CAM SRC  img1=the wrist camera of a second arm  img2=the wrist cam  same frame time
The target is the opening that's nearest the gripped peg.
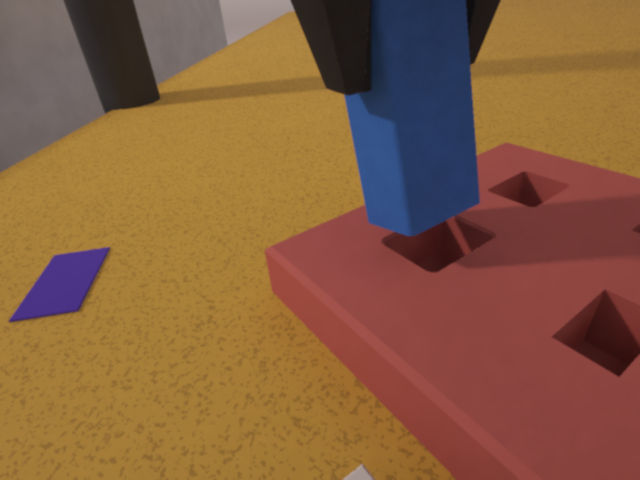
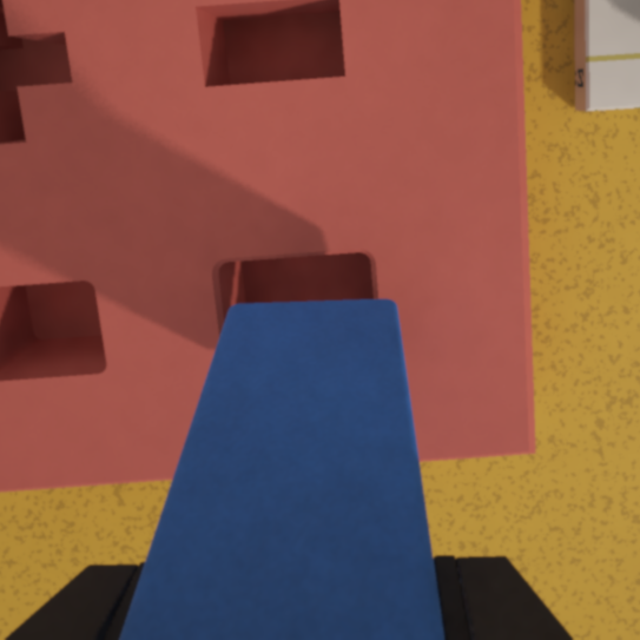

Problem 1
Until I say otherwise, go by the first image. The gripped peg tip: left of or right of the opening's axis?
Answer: Left
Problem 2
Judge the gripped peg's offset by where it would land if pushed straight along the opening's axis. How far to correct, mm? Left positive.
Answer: -5 mm
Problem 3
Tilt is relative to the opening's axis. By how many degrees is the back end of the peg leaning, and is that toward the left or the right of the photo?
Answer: 11°, toward the left.
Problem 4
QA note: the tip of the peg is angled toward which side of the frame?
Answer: Right
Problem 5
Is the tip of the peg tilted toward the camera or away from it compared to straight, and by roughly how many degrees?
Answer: Toward the camera, 8°
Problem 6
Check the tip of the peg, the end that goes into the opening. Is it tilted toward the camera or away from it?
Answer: Toward the camera
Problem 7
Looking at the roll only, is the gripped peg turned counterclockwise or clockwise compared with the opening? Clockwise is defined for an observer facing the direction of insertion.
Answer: Clockwise
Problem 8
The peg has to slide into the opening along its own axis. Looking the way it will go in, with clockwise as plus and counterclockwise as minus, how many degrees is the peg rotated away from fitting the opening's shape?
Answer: +3°
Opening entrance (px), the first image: (438, 237)
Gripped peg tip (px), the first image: (422, 212)
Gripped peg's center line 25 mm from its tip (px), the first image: (412, 133)
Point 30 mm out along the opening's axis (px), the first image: (447, 151)
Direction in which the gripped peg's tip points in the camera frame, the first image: [0.22, 0.90, 0.38]
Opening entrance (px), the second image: (298, 312)
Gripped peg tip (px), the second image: (315, 351)
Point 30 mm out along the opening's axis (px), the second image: (272, 394)
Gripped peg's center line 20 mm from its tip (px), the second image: (308, 442)
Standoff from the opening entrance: 10 mm
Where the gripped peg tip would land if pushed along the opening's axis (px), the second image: (320, 329)
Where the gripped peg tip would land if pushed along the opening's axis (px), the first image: (420, 237)
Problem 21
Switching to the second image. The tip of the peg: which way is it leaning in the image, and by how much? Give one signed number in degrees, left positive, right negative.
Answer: 5°
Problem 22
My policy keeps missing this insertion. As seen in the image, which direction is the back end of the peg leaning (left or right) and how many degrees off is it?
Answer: Right, 5 degrees
